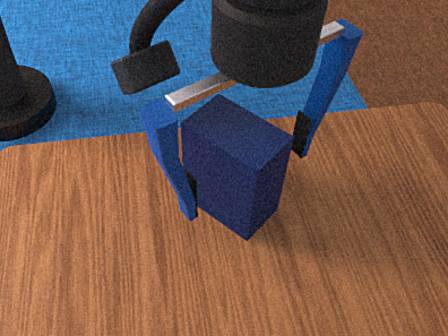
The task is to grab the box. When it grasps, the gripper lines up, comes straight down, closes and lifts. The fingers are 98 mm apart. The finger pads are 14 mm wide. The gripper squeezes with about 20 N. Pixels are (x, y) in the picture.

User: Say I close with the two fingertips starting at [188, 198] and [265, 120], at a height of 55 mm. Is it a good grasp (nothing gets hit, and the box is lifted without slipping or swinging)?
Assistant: Yes
